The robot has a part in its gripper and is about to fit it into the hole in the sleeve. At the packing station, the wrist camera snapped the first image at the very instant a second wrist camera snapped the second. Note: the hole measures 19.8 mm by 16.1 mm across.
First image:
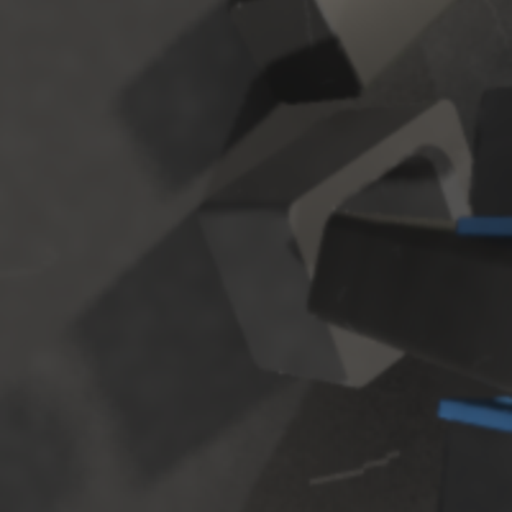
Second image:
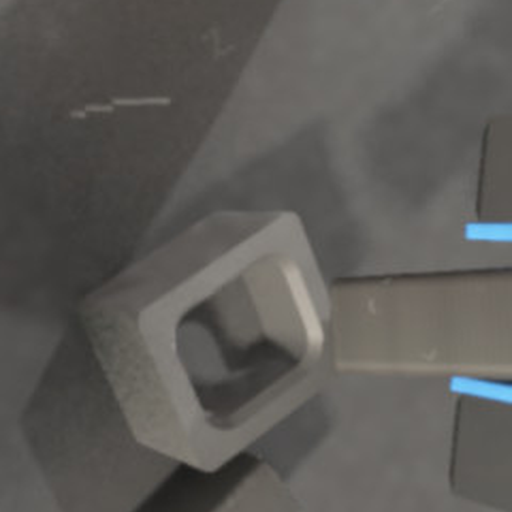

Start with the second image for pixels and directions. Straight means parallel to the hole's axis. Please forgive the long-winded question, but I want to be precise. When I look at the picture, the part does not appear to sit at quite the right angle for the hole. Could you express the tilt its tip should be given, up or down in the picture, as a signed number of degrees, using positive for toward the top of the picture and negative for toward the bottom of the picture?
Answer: +10°
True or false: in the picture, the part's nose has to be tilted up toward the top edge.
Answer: True
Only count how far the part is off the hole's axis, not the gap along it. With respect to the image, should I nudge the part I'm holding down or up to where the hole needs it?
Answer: down
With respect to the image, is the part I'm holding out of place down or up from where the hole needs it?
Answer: up
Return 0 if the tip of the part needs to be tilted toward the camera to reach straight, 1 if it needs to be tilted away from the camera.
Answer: 1
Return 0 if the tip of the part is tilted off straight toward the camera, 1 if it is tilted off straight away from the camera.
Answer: 0
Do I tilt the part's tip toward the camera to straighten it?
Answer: No.
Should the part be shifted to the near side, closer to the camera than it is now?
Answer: Yes
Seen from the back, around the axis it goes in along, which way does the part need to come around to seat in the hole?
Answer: Counterclockwise
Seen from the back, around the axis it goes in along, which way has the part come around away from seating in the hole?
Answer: Clockwise
